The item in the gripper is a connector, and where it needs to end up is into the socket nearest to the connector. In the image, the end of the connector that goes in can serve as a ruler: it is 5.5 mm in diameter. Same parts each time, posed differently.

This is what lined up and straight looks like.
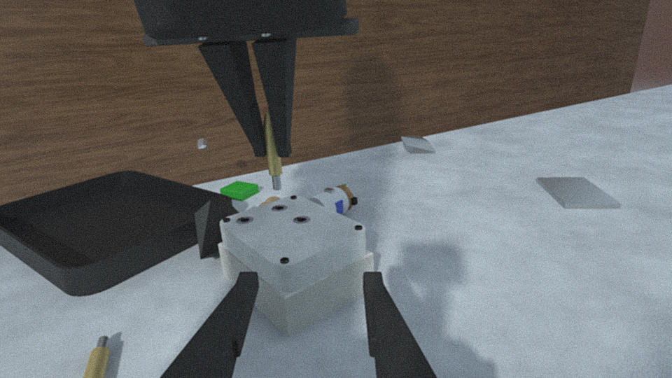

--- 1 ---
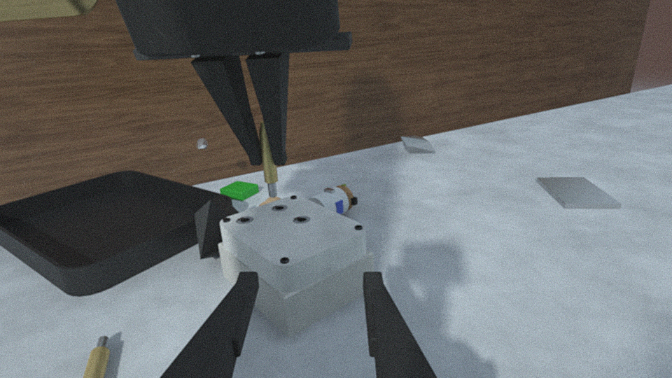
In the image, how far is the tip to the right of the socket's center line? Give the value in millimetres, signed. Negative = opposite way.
-3

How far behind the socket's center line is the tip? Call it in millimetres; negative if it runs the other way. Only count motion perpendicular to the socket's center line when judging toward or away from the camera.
2

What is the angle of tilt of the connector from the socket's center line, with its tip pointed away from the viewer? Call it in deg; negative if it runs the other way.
0.0

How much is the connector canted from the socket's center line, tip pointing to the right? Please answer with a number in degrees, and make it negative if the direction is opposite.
0.0

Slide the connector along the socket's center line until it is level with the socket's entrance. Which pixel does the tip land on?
x=274, y=207

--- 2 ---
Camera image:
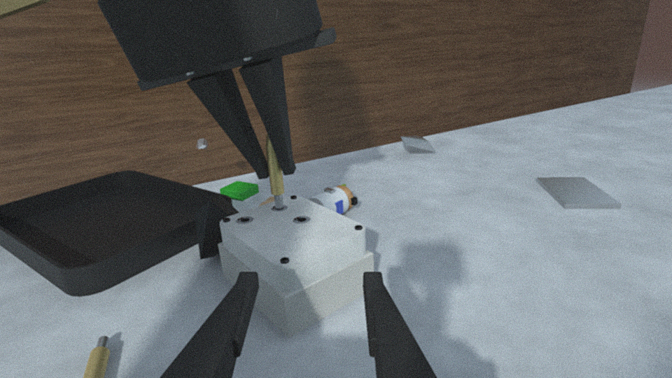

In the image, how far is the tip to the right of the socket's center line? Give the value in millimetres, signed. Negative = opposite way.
0

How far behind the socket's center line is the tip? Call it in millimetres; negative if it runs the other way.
0

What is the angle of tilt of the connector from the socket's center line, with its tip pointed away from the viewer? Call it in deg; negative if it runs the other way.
0.0

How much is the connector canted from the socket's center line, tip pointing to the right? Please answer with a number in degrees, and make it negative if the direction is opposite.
0.1

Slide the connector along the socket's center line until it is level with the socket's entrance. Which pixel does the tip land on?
x=279, y=208

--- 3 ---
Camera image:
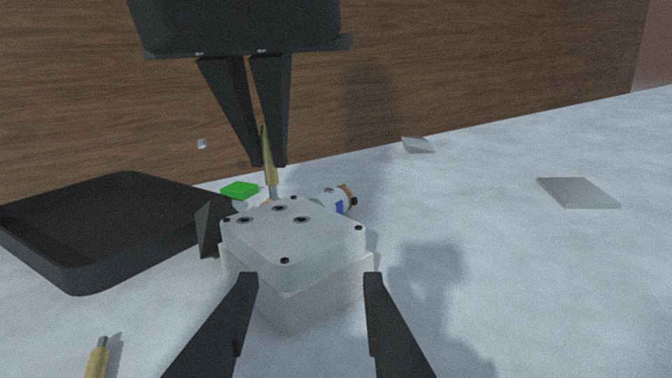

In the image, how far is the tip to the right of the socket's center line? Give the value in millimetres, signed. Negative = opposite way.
-3

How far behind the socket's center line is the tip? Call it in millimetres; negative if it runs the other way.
1

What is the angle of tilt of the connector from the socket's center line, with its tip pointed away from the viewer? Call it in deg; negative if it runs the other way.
0.0

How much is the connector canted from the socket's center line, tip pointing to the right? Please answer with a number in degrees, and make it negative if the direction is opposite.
0.0

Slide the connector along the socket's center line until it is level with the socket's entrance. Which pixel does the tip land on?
x=275, y=207

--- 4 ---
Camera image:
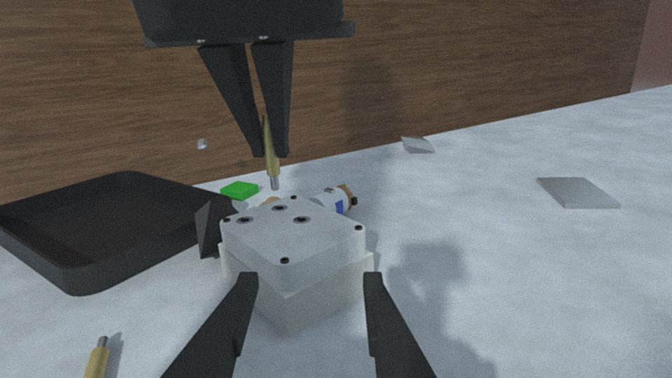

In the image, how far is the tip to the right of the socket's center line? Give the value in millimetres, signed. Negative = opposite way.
-1

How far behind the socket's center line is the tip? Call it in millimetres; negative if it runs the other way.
3

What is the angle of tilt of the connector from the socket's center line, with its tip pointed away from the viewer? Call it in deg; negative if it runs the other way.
0.0

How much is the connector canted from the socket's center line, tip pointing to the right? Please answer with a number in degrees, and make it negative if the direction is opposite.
0.0

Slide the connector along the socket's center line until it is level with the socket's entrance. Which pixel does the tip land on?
x=277, y=206

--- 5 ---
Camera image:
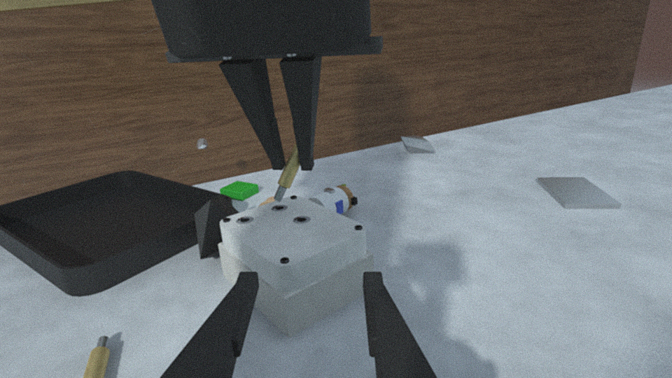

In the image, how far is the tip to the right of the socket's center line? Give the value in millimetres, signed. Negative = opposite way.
-1

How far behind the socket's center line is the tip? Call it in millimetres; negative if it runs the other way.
-5

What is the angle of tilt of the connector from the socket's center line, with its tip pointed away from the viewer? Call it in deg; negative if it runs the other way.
-6.4

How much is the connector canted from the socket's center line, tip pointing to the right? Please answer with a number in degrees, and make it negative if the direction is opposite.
-29.2

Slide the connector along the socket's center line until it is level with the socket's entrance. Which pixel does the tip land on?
x=278, y=211

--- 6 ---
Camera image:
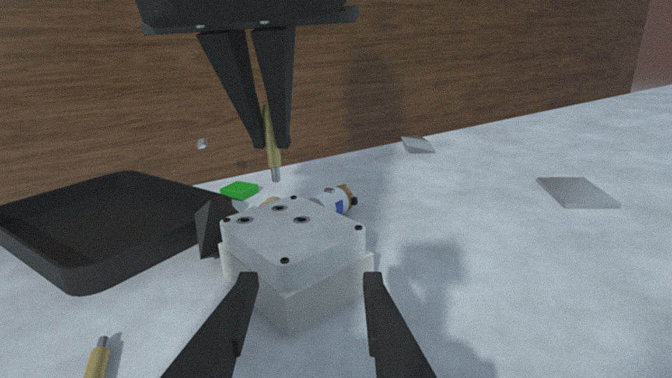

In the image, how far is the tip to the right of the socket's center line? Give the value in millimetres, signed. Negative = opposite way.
0

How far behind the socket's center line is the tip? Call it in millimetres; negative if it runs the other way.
0

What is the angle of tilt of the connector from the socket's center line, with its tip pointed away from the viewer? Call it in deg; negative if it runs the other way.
0.4

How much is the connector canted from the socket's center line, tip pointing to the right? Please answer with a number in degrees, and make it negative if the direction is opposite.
0.0

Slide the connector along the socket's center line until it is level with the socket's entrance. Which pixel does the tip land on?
x=279, y=208
